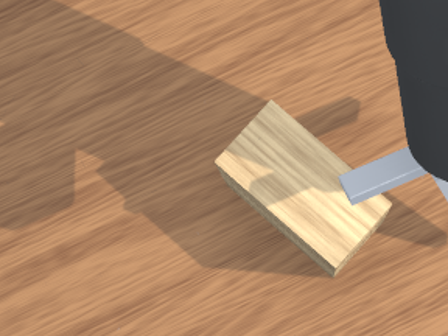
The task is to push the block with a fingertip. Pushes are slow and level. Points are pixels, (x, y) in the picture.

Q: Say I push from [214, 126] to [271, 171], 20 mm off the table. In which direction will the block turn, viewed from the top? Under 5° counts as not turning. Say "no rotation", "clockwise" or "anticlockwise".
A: no rotation
